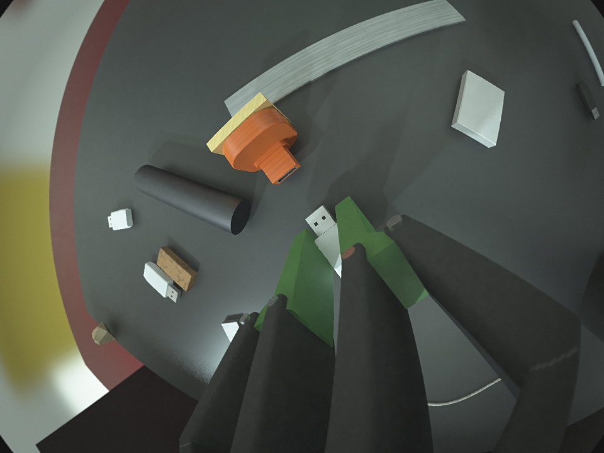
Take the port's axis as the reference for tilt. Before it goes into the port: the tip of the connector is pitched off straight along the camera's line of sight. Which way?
Away from the lens
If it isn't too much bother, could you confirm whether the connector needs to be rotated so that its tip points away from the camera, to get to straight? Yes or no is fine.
No
